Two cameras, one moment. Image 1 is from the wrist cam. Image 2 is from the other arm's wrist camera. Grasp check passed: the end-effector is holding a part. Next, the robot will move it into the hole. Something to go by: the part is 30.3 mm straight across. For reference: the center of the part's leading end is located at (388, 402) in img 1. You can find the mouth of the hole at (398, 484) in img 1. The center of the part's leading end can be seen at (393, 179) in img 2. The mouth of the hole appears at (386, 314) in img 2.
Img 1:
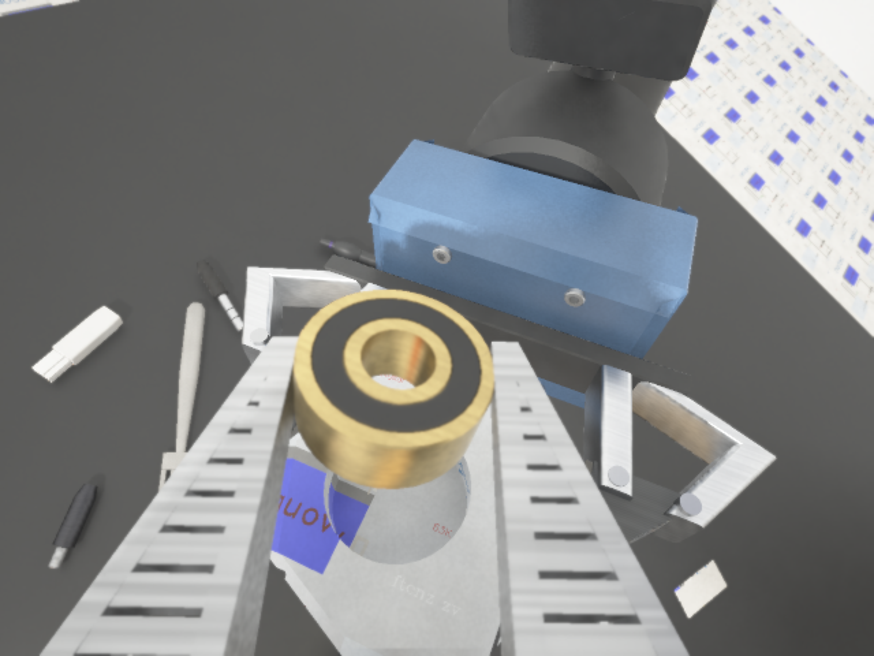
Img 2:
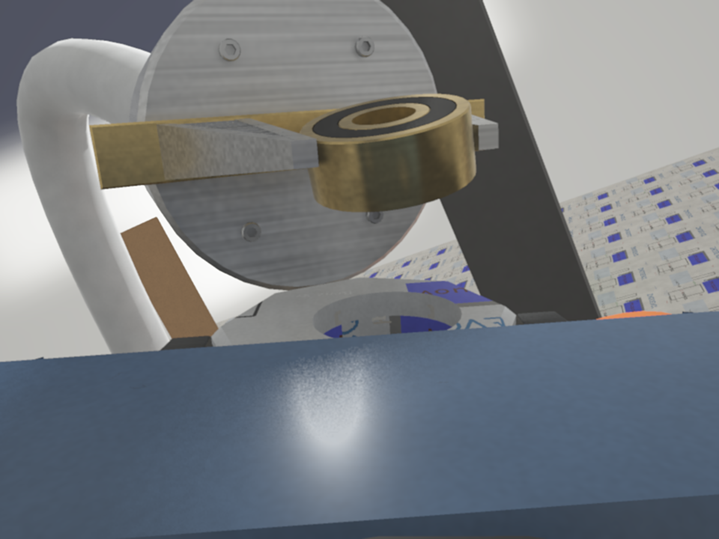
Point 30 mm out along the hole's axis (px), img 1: (390, 425)
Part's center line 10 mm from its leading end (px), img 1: (397, 365)
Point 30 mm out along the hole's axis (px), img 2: (377, 167)
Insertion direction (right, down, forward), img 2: [0.06, 0.96, 0.26]
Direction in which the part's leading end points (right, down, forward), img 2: [0.17, 0.88, 0.45]
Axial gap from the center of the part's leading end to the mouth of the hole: 28 mm
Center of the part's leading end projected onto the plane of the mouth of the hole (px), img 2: (400, 320)
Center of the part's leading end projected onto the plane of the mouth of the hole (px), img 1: (395, 460)
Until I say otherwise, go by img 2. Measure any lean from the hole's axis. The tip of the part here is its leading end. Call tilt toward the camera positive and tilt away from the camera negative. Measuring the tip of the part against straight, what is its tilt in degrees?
-12°
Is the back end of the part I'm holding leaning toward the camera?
Yes.
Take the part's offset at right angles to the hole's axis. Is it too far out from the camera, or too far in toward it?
Too far in toward the camera, 4 mm.
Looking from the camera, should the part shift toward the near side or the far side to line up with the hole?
Far side
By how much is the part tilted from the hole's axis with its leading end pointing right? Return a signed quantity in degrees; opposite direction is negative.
6
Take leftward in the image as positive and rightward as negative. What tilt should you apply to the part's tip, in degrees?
6°
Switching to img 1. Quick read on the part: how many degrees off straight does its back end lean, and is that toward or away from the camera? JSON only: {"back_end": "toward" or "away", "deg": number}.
{"back_end": "away", "deg": 7}
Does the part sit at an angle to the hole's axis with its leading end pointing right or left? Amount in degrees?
12 deg left
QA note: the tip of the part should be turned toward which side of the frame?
Right
